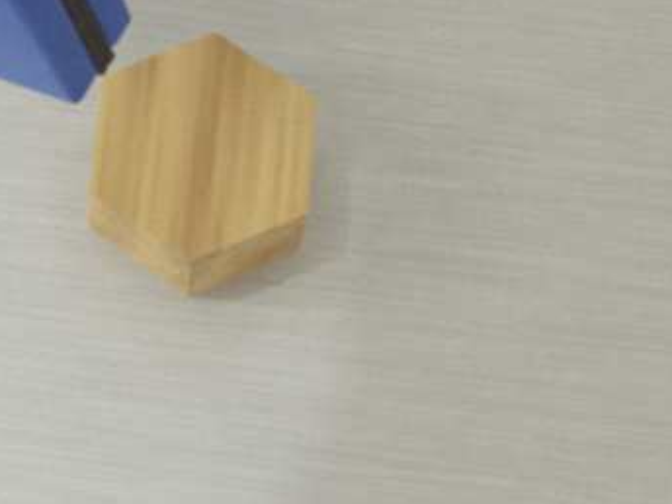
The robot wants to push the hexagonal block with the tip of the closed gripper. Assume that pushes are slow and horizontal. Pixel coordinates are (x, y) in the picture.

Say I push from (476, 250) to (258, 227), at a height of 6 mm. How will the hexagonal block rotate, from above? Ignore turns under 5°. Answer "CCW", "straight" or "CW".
CW
